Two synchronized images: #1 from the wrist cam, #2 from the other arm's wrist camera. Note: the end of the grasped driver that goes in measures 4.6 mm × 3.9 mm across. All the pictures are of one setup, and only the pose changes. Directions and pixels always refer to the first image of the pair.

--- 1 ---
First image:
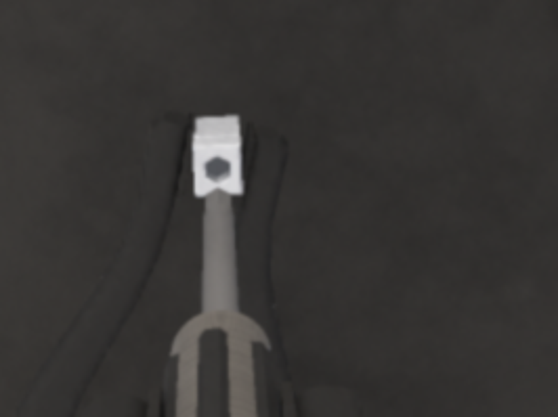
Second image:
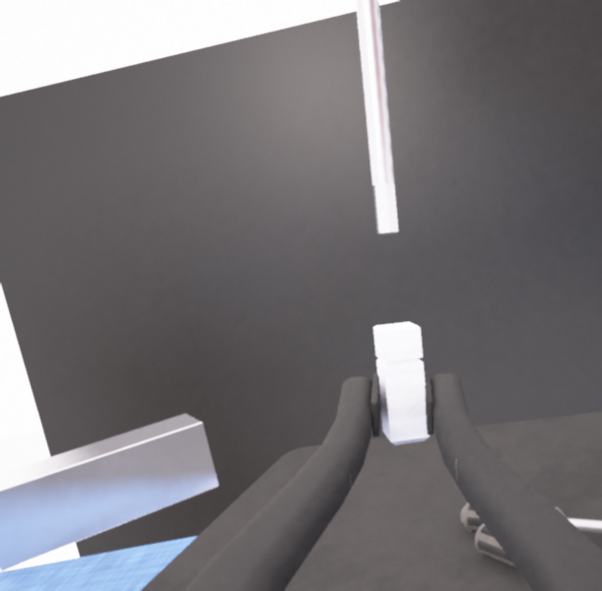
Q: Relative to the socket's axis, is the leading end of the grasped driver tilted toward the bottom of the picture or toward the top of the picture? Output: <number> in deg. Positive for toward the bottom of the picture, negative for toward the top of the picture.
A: 0
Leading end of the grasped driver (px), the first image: (218, 200)

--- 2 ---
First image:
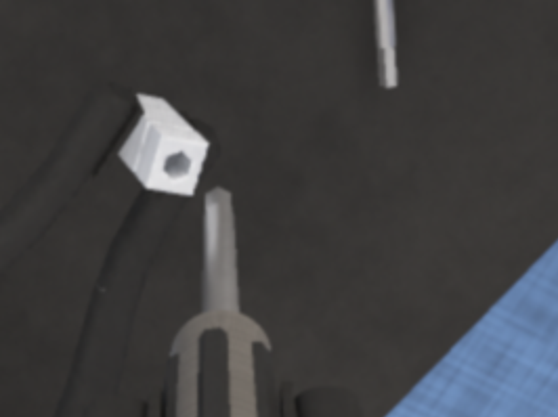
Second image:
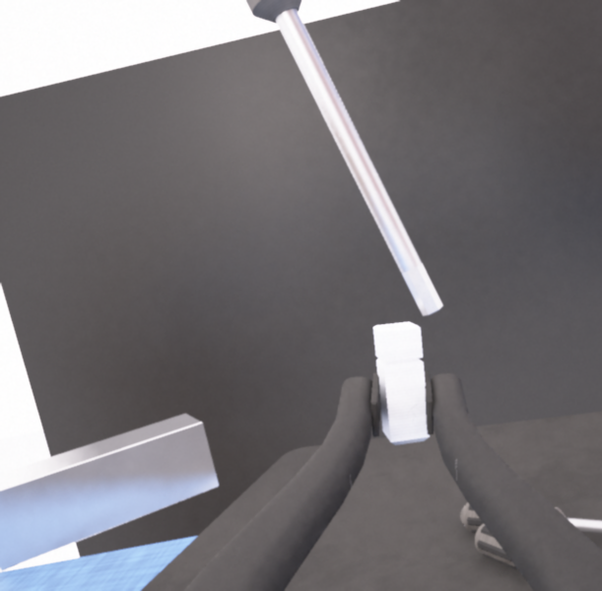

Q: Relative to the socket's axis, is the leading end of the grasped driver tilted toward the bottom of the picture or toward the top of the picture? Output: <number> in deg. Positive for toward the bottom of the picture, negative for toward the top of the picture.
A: 8
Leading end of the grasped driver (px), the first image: (218, 200)

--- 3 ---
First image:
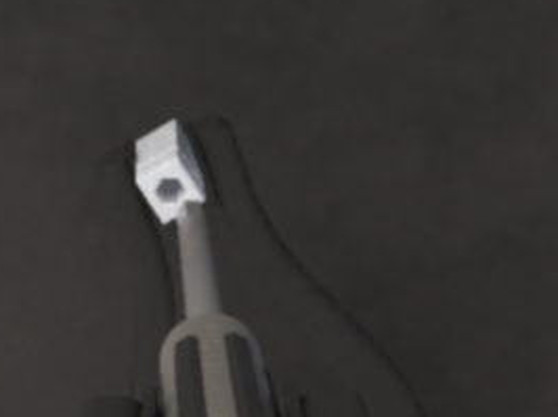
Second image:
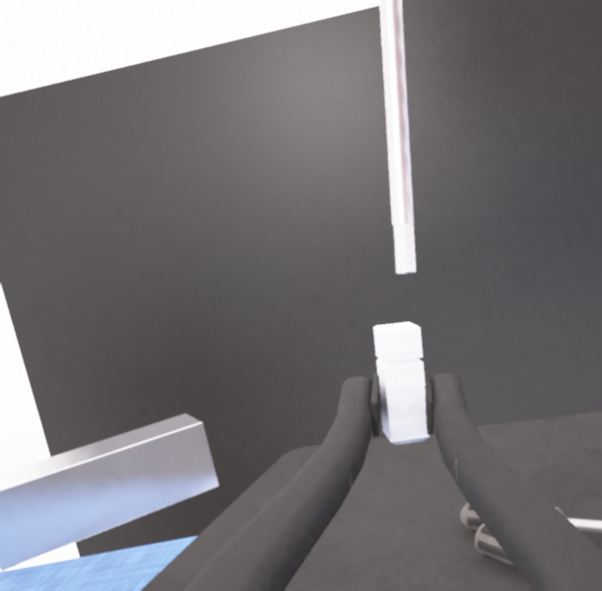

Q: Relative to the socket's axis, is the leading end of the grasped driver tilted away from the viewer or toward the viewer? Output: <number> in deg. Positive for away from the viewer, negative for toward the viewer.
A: 5
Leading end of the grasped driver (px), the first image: (190, 211)
